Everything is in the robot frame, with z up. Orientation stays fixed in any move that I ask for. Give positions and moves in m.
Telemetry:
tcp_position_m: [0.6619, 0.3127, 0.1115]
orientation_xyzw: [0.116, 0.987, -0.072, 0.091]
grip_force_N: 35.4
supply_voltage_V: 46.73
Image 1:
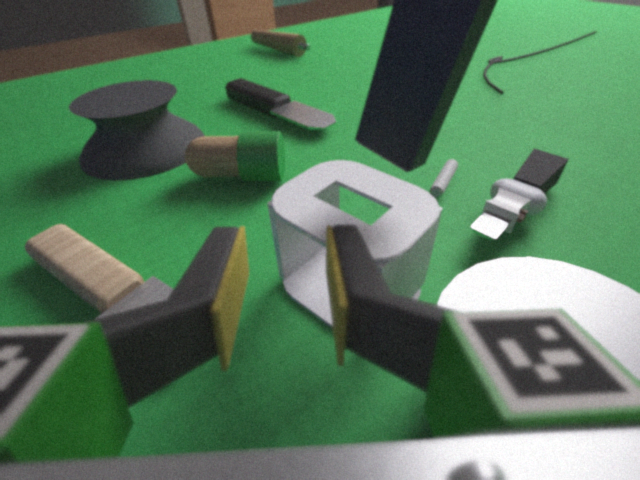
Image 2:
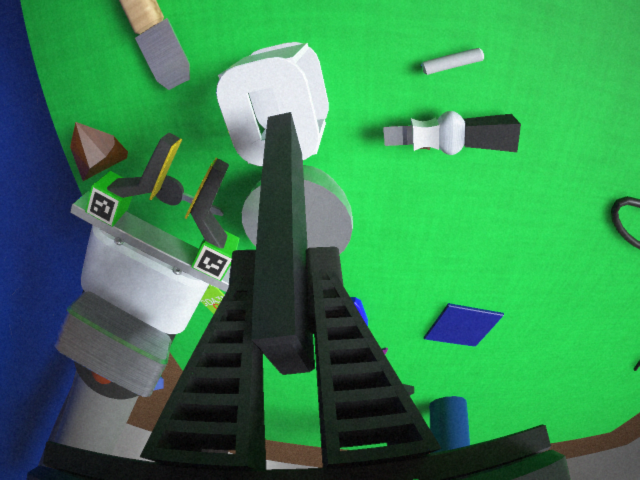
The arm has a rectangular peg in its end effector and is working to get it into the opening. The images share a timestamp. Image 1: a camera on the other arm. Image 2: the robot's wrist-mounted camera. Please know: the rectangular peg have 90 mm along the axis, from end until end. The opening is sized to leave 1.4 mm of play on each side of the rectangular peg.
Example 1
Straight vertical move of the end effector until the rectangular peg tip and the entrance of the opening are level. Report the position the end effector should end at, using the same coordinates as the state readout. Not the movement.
[0.6619, 0.3127, 0.0981]

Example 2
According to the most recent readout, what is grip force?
35.4 N
